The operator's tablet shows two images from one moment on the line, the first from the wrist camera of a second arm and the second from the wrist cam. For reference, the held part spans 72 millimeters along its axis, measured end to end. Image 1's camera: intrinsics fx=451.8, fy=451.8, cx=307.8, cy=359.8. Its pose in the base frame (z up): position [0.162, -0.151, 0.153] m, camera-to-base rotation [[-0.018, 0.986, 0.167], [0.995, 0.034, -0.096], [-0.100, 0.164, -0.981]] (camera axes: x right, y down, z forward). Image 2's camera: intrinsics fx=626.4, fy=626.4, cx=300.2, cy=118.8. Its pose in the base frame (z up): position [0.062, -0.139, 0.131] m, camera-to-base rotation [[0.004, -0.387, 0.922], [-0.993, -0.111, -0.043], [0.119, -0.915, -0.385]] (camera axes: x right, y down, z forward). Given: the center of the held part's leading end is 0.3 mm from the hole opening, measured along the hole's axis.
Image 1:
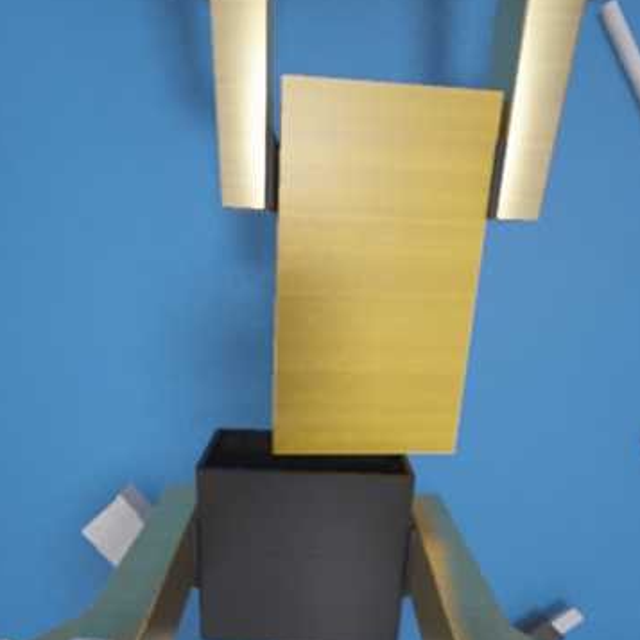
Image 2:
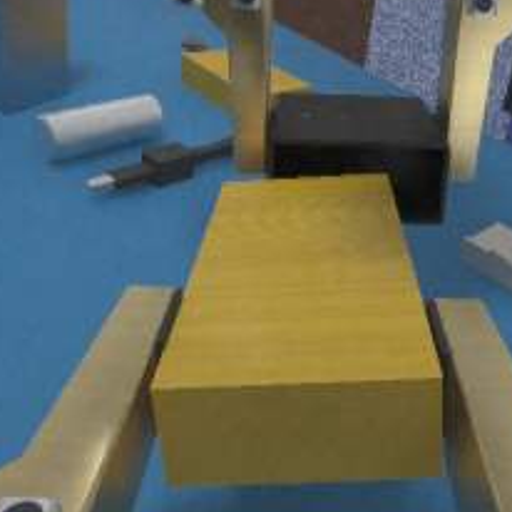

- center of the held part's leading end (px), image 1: (357, 436)
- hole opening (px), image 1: (306, 450)
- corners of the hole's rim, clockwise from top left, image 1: (220, 429), (393, 436), (409, 475), (201, 467)
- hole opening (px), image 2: (357, 182)
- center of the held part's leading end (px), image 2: (307, 210)
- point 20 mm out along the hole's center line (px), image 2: (363, 219)
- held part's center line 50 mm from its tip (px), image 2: (302, 336)
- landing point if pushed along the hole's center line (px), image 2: (307, 209)
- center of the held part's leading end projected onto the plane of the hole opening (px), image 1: (357, 438)
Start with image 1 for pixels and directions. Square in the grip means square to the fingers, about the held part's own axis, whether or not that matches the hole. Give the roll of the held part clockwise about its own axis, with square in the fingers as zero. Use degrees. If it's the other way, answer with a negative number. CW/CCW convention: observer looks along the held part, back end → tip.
-6
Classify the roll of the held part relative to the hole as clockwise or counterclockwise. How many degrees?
counterclockwise, 6°
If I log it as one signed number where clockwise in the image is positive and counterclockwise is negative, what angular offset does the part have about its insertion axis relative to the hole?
-6°
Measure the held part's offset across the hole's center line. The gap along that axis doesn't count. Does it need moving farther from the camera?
No.
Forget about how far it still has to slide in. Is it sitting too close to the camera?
No
